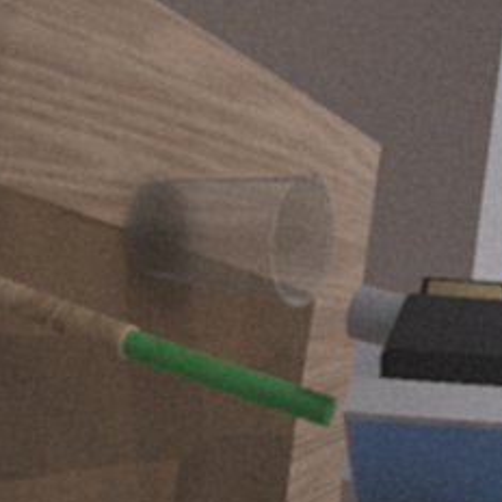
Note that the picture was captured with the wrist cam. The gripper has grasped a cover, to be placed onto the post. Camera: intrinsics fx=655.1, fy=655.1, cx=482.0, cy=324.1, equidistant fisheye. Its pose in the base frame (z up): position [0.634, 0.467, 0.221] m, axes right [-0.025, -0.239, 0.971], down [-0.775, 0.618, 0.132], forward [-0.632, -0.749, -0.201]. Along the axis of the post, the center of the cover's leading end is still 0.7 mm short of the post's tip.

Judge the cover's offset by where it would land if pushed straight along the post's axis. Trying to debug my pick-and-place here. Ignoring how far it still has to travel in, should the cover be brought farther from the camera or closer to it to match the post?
Farther

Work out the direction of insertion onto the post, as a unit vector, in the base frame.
[0.17, 0.00, -0.99]

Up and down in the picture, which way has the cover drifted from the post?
Up

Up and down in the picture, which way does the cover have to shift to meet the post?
Down

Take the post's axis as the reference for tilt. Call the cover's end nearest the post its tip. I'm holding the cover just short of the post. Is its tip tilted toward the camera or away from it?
Away from the camera.

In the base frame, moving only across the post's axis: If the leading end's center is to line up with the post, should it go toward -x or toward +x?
-x

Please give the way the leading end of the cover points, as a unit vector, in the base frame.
[0.10, -0.06, -0.99]
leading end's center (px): (357, 312)
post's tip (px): (330, 412)
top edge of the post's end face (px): (335, 396)
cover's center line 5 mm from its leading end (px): (376, 317)
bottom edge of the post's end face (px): (326, 427)
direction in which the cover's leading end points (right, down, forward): [-0.95, -0.24, 0.18]
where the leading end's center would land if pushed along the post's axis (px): (354, 311)
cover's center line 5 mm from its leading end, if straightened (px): (376, 317)
